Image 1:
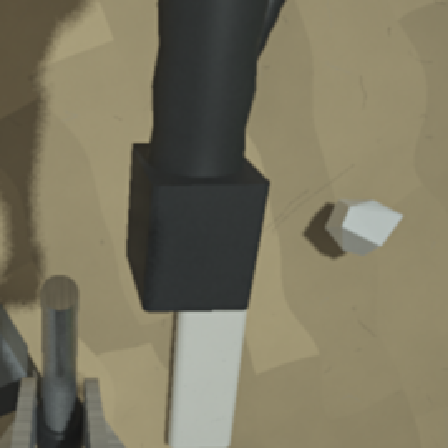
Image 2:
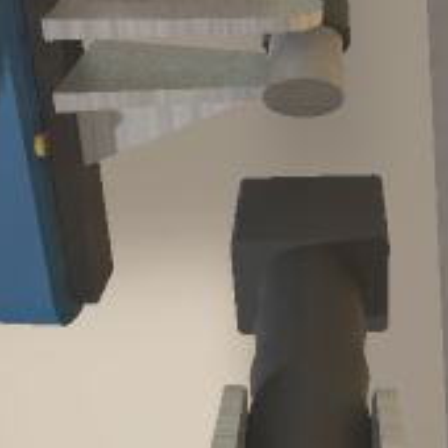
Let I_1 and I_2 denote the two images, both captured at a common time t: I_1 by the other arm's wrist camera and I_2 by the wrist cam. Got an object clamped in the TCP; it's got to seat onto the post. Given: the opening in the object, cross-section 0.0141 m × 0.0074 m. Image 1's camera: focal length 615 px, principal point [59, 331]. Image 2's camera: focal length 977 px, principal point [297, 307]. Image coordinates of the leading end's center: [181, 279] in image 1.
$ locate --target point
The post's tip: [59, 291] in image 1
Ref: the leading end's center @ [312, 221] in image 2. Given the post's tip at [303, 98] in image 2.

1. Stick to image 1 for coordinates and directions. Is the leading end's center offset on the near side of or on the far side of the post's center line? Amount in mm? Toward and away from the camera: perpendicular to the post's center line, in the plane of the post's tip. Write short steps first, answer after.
Image 1: leading end at [181, 279], post at [59, 291]
Image 2: leading end at [312, 221], post at [303, 98]
Let g be the gap along the axis, d the offset away from image 1's camera, and s the offset to the right in image 1
s ≈ 21.8 mm
In image 1 it looks 2.2 mm out along the axis: 0.88 g + 0.46 d - 0.05 s = 2.2
In image 2 it looks 2.6 mm across the axis (right is positive): 1.0 d - 0.06 s = 2.6
Solving: g = 1.7 mm, d = 3.9 mm
Answer: 3.9 mm to the far side
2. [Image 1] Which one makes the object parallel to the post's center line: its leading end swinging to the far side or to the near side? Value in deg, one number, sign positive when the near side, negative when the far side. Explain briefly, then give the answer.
If it were straight, the object would be seen about 64° from end-on
It's seen about 64° from end-on
Its rear end leans 64 - 64 = 0°
Answer: 0
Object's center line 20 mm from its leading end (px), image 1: [193, 170]
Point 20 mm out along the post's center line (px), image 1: [59, 183]
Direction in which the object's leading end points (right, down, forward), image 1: [0.00, 0.85, 0.52]
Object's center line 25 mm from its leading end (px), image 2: [310, 300]
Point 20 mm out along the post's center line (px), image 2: [300, 151]
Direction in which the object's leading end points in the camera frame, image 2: [0.02, -0.56, 0.83]
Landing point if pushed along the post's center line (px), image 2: [312, 216]
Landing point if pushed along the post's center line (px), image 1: [180, 287]
